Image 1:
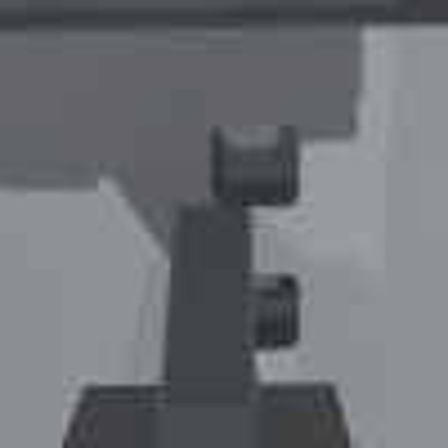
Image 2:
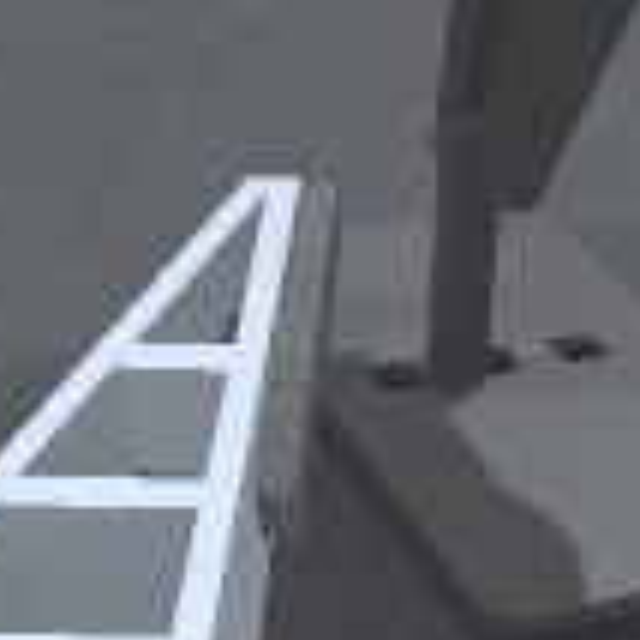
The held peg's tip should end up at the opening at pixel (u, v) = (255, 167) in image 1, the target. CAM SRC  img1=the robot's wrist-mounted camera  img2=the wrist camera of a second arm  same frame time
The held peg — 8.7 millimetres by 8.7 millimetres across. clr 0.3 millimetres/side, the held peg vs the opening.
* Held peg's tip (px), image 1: (213, 244)
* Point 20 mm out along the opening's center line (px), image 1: (257, 239)
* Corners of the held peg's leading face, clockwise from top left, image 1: (172, 208), (252, 206), (254, 280), (175, 281)
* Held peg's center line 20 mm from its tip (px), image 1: (211, 323)
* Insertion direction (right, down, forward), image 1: [0.00, -0.50, 0.87]
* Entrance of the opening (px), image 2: (399, 374)
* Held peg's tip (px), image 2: (455, 373)
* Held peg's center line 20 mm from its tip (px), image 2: (463, 267)
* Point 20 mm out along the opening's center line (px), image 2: (406, 269)
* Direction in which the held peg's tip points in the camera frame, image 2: [-0.09, 0.89, 0.44]
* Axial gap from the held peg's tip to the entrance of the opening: 1.4 mm
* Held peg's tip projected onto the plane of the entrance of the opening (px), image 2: (454, 380)
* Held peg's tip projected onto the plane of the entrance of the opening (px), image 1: (213, 239)
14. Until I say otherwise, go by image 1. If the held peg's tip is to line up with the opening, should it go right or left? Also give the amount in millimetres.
4.5 mm right
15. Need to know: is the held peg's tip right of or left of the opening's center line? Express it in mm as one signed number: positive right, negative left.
-4.5
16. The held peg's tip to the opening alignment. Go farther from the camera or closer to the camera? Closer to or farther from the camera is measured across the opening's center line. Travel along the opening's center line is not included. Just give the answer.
Closer
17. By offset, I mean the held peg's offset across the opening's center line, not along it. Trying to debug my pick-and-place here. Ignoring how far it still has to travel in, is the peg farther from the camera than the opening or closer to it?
Farther
